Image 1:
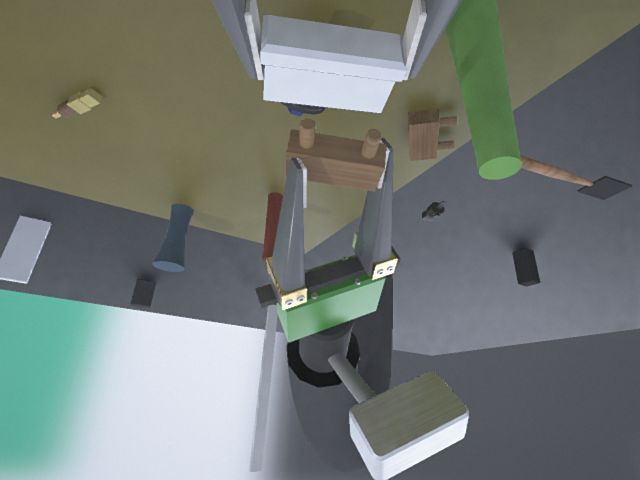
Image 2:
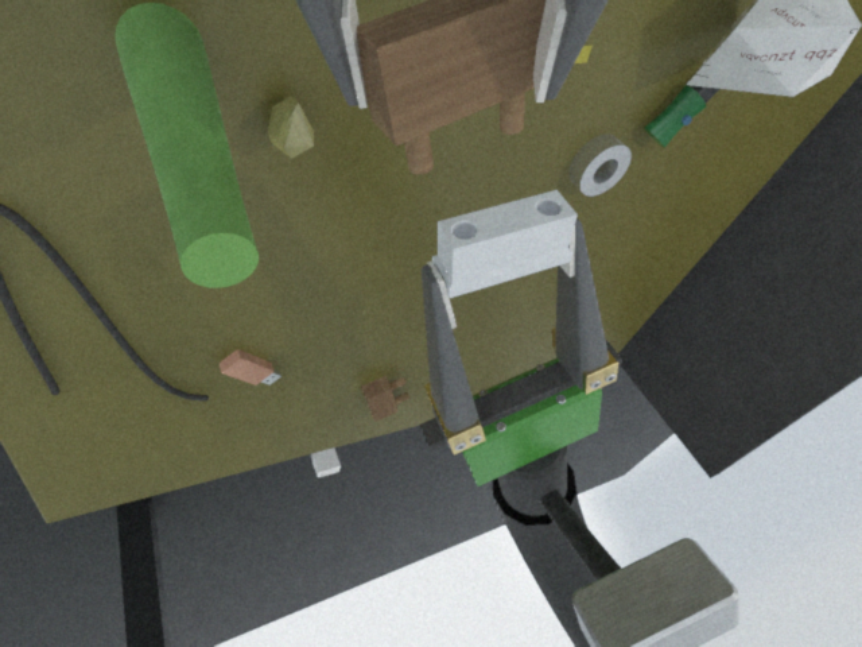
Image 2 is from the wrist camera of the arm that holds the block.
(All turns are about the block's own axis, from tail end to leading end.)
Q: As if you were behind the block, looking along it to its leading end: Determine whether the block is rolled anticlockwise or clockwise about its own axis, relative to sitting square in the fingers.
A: Anticlockwise

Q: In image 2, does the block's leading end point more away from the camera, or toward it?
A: Away
